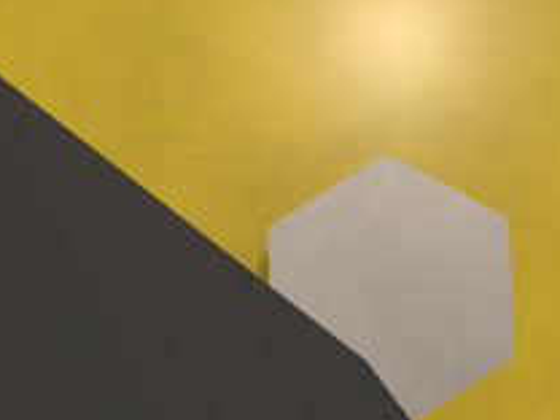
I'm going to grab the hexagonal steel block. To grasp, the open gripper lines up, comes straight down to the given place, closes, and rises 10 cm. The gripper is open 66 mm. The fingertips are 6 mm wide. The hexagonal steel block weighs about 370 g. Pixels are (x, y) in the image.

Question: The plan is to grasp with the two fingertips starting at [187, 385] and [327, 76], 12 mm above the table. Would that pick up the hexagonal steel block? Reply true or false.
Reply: false
